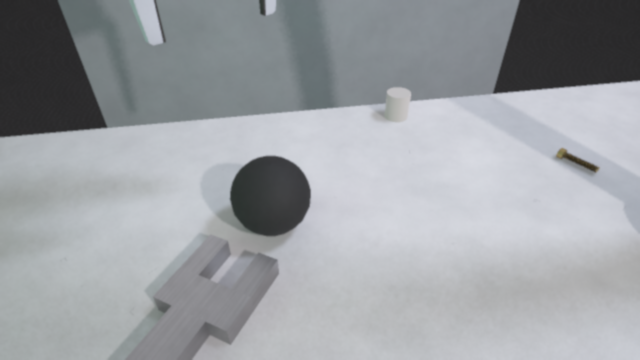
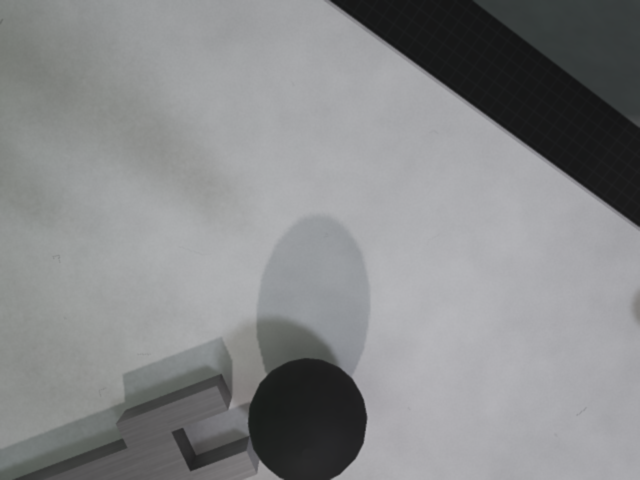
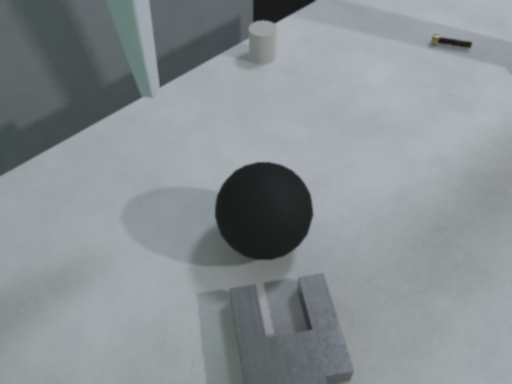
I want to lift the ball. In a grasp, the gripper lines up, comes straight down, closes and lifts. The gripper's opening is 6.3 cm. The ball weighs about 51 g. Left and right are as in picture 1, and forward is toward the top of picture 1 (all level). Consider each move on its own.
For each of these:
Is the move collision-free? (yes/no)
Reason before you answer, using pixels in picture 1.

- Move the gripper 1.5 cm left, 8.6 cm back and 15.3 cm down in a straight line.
Path of the gripper's tip: (216, 27) to (206, 317)
Height above the table: 13.3 cm to -2.1 cm
After 9.1 cm, a finger hits the ball at (262, 161).
Answer: no

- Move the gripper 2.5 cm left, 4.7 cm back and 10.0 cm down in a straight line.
Path of the gripper's tip: (216, 27) to (189, 213)
Height above the table: 13.3 cm to 3.3 cm
After 9.6 cm, a finger hits the ball at (246, 164).
Answer: no
